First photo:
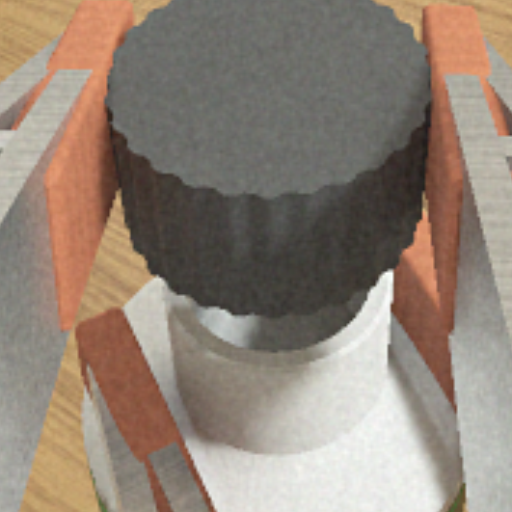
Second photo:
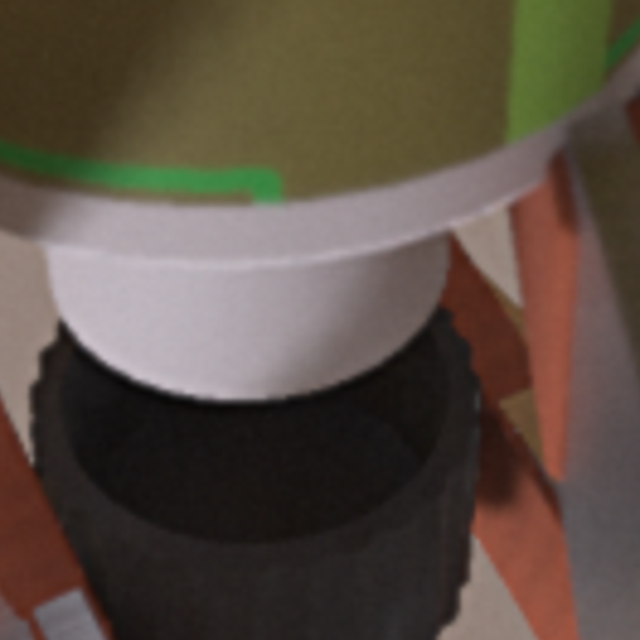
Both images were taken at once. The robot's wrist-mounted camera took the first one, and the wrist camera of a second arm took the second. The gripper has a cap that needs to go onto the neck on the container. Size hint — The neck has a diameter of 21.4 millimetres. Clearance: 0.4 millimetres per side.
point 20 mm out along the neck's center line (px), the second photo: (259,497)
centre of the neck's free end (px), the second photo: (249,255)
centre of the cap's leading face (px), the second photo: (255,386)
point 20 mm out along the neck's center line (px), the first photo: (273,117)
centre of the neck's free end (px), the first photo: (278,271)
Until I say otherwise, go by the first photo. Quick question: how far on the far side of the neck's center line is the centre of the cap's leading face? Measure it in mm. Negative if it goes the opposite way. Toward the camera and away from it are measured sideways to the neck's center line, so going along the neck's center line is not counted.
+0.1
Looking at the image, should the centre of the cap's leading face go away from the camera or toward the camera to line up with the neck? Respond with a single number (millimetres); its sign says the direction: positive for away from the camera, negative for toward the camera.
-0.1
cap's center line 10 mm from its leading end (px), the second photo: (259,500)
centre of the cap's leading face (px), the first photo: (274,195)
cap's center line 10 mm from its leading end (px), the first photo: (271,112)
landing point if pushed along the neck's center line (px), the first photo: (277,270)
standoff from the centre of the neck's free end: 10.5 mm
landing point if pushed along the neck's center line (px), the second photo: (250,253)
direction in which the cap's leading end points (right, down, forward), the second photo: [0.00, -0.81, -0.59]
